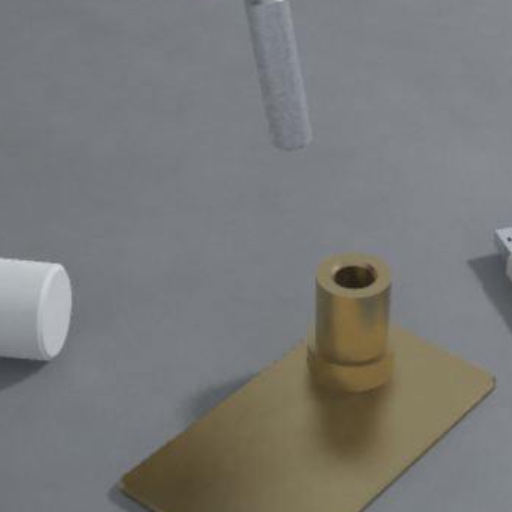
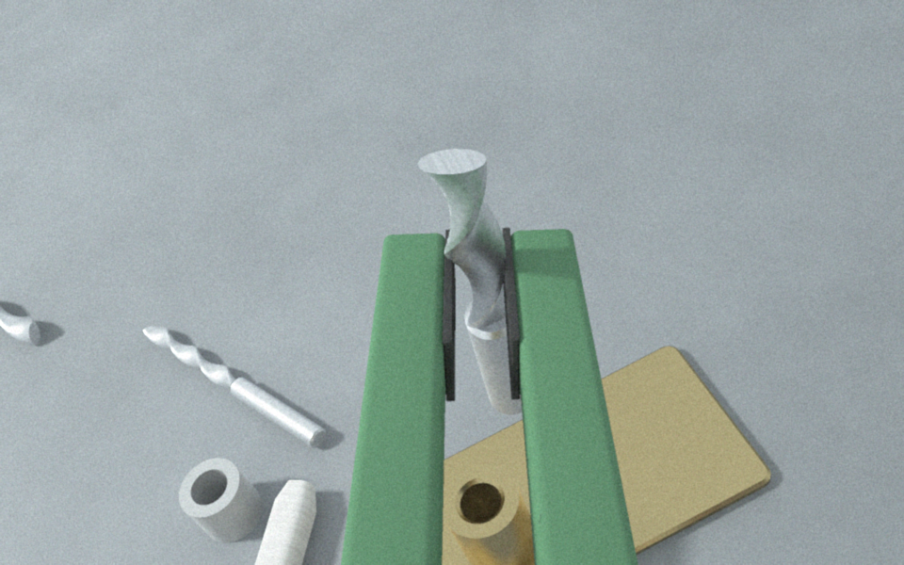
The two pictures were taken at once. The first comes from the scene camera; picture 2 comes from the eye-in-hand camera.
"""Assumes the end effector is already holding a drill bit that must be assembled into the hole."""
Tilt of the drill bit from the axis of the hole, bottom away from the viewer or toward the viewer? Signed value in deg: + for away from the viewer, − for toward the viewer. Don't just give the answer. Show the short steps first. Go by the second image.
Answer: If it were straight, the drill bit would be seen about 35° from end-on
It's seen about 24° from end-on
Its tail end leans 35 - 24 = 11° toward the viewer, so its bottom points away from the viewer
Answer: +11
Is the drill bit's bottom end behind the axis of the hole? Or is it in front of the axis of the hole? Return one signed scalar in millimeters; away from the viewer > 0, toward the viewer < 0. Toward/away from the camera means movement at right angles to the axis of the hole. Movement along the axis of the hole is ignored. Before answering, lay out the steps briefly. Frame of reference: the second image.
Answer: The second image: bottom at (512, 394), hole at (479, 500)
The first image: bottom at (292, 143), hole at (353, 274)
Let g be the gap along the axis, d the offset away from the second image's camera, and s the offset to the right in the second image
s ≈ 15.2 mm
In the second image it looks 14.6 mm out along the axis: 0.5 g + 0.86 d - 0.06 s = 14.6
In the first image it looks 27.9 mm out along the axis: 0.8 g - 0.39 d - 0.45 s = 27.9
Solving: g = 40.7 mm, d = -5.6 mm
Answer: -5.6
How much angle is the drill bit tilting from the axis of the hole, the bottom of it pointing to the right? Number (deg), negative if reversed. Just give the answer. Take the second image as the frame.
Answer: -2
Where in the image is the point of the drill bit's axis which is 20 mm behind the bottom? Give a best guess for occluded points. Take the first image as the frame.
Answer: (276, 56)
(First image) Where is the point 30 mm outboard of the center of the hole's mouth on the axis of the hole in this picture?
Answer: (357, 168)
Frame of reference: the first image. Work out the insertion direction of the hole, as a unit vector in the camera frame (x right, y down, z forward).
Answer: [-0.06, 0.80, 0.60]
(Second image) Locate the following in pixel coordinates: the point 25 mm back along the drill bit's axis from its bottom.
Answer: (497, 336)
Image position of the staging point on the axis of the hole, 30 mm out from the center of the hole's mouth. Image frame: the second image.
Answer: (445, 433)
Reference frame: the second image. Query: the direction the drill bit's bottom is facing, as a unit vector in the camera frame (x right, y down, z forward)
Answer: [0.15, 0.50, 0.85]
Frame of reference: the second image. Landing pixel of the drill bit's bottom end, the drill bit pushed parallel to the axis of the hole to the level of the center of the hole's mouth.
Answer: (550, 492)
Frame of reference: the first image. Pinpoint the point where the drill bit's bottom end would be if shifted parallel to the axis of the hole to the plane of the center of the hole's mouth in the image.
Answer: (292, 292)
